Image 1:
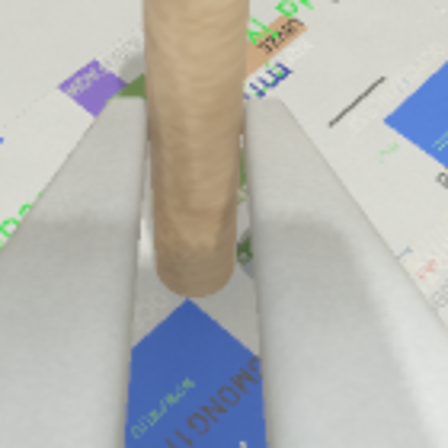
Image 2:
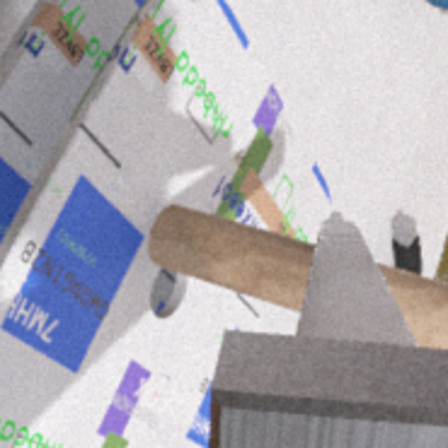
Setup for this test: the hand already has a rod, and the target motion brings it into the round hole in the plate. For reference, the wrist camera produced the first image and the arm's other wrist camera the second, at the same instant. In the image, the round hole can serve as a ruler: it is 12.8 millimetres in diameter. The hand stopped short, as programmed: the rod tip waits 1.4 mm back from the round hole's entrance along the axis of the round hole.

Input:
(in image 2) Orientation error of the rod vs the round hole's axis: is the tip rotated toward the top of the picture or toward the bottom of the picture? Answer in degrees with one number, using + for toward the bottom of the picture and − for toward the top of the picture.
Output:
0

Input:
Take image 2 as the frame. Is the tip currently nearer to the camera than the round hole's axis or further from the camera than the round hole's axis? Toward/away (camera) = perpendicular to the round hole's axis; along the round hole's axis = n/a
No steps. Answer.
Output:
nearer

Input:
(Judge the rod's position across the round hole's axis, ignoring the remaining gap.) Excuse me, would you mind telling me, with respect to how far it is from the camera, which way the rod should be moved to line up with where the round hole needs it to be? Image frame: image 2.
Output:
Farther from the camera
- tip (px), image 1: (194, 263)
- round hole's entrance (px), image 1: (276, 252)
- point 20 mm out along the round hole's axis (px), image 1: (284, 181)
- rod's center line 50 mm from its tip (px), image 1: (195, 53)
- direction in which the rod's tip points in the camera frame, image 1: [0.01, 0.58, 0.82]
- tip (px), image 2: (168, 235)
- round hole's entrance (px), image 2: (169, 289)
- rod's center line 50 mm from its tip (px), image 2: (407, 310)
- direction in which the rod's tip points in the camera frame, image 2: [-0.88, -0.29, 0.38]
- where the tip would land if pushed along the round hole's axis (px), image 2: (162, 233)
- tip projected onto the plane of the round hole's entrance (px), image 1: (194, 267)

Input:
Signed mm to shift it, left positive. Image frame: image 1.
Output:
-12.8 mm
